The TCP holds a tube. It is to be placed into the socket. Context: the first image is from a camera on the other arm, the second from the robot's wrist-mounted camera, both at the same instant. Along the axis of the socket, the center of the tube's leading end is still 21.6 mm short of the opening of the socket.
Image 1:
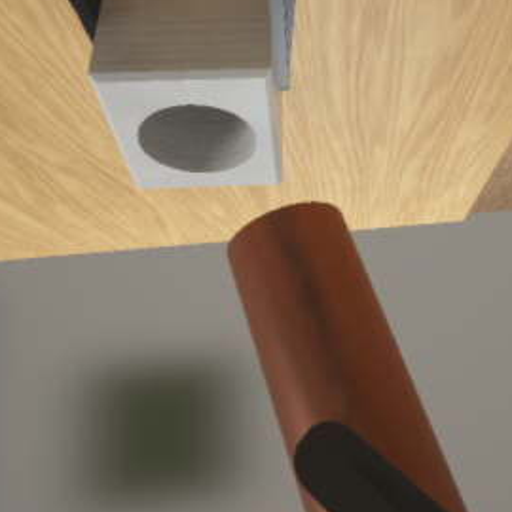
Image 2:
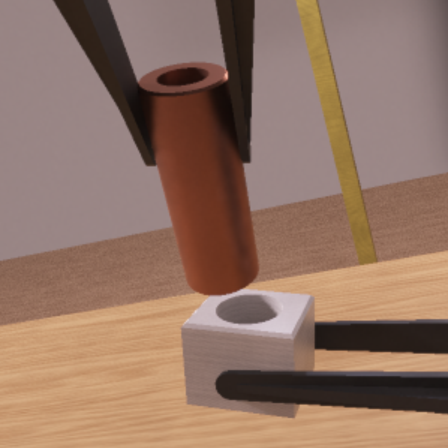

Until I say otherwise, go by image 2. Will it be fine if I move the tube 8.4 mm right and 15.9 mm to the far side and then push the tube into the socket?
Not yet. Tilt the tube's tail end 6 degrees right and 16 degrees to the far side, pivoting on its tip. Then make that move, and slide it straight in.
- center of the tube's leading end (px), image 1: (285, 236)
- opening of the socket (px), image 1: (198, 141)
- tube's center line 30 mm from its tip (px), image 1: (339, 385)
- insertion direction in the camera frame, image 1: [-0.05, -0.83, 0.56]
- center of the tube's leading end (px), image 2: (222, 271)
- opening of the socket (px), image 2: (249, 308)
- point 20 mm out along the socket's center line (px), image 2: (247, 256)
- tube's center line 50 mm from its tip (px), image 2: (193, 129)
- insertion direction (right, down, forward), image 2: [-0.01, 0.95, 0.30]
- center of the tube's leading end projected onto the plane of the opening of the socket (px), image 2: (226, 331)
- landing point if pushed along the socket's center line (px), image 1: (285, 144)
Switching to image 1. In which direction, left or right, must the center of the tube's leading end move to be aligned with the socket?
left
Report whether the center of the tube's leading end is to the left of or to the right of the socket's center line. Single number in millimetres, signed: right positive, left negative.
18.0
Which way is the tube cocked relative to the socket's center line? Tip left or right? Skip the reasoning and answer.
left
